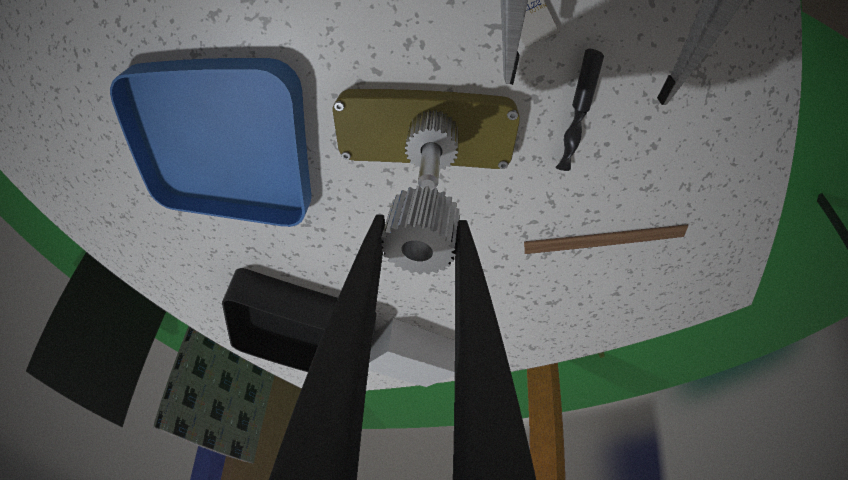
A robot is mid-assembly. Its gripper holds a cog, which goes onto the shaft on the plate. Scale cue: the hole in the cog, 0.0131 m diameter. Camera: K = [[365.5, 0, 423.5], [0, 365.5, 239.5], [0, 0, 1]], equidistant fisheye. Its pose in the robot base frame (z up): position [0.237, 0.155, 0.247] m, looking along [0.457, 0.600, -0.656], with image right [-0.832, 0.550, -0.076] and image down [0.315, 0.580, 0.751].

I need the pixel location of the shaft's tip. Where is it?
(427, 184)
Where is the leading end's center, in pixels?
(425, 212)
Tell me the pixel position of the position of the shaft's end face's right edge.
(434, 185)
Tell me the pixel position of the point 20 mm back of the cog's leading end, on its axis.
(418, 245)
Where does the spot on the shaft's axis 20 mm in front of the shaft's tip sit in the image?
(425, 211)
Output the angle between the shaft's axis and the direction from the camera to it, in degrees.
40°
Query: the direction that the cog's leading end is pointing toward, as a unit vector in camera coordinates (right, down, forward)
[0.15, -0.73, 0.66]
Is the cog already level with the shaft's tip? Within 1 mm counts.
No
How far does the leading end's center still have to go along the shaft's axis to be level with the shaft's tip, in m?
0.029 m
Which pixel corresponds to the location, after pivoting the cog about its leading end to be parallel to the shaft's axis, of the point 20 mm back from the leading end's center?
(421, 246)
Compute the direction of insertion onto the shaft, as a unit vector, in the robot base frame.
[0.00, 0.00, -1.00]
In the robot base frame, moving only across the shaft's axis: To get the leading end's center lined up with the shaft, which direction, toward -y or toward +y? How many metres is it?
+y, 0.006 m
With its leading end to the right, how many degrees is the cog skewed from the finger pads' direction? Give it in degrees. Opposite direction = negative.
6
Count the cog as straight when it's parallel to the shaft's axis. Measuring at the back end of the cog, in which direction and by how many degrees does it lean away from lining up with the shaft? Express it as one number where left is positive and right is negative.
+4°
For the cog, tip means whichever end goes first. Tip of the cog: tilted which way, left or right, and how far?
4° to the right
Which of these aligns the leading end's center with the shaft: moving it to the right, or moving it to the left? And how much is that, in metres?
0.000 m
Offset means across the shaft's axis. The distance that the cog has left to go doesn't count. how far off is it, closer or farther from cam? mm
closer, 8 mm
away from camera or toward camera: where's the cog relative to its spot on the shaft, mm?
toward camera, 8 mm
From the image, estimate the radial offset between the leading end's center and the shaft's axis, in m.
0.008 m
